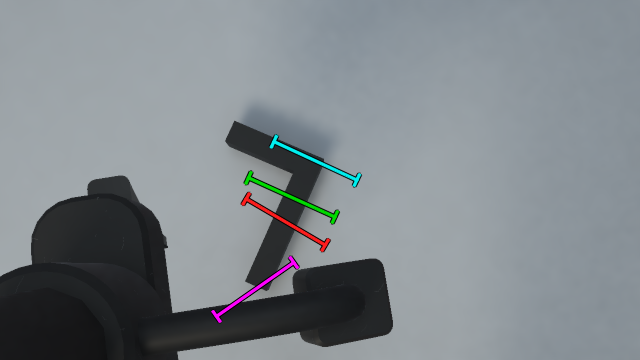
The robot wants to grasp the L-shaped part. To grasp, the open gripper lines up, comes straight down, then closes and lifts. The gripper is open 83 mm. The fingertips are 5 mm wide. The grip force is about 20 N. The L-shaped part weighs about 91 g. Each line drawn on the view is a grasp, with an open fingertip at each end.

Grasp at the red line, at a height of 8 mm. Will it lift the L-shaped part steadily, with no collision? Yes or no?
Yes
